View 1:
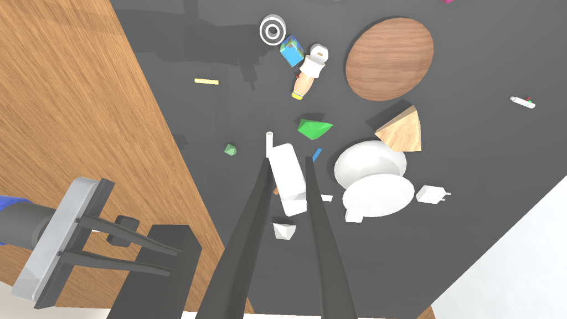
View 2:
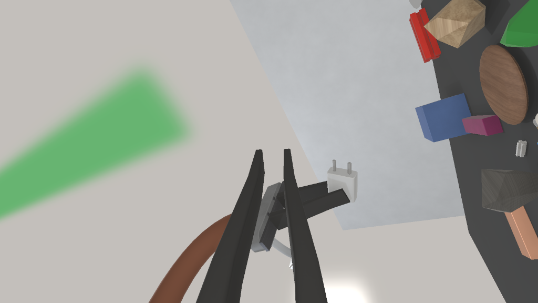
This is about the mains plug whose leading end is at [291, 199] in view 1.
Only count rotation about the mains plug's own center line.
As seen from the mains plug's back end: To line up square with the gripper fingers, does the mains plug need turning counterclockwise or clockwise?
clockwise
